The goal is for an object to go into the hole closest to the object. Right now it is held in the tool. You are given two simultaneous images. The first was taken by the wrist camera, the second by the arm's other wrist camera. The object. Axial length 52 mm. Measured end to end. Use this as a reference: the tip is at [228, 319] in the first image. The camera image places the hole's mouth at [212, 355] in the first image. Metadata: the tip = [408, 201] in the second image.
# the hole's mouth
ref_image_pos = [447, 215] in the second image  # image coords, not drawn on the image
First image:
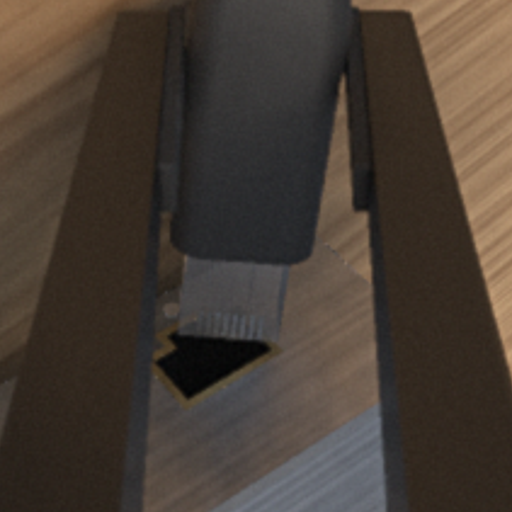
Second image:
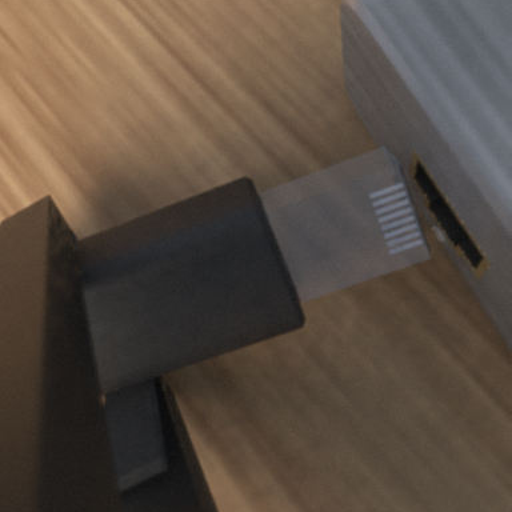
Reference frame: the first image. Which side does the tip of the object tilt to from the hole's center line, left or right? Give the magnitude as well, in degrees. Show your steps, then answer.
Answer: Tip at [228, 319]
30 mm back along its center line: [255, 114]
If it were straight, that would be at [224, 130]
The difference has a component of 32.1 px right
At about 9.45 px/mm, that's 32.1 / 9.45 = 3.4 mm
Its back end leans asin(3.4 / 30) = 7° that way, so its tip points left
=> left, 7 degrees
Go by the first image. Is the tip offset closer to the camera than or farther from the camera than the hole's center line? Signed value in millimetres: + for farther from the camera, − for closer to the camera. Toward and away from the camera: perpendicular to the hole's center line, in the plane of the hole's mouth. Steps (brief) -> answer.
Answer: The first image: tip at [228, 319], hole at [212, 355]
The second image: tip at [408, 201], hole at [447, 215]
Let g be the gap along the axis, d the offset away from the first image's camera, and s the offset to the right in the first image
s ≈ 2.0 mm
In the first image it looks 4.1 mm out along the axis: 0.63 g + 0.77 d - 0.01 s = 4.1
In the second image it looks 2.6 mm out along the axis: 0.98 g + 0.18 d - 0.08 s = 2.6
Solving: g = 2.2 mm, d = 3.6 mm
=> 3.6
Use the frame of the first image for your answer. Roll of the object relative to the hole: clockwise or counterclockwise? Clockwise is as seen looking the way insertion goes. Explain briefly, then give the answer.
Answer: Across its tip, its midline runs from [179, 315] to [277, 323]
Matched to the hole, that would run from [188, 337] to [267, 301]
So it's rolled about 37° clockwise
=> clockwise
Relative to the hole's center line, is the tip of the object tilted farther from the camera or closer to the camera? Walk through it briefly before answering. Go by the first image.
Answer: If it were straight, the object would be seen about 41° from end-on
It's seen about 46° from end-on
Its back end leans 46 - 41 = 5° farther from the camera, so its tip points closer to the camera
=> closer
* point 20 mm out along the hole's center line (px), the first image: [209, 236]
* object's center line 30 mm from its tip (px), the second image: [156, 291]
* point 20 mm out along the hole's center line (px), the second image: [277, 302]
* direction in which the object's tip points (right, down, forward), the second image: [0.91, -0.36, -0.22]
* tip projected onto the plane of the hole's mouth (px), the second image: [427, 191]
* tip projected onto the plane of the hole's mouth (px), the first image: [228, 331]
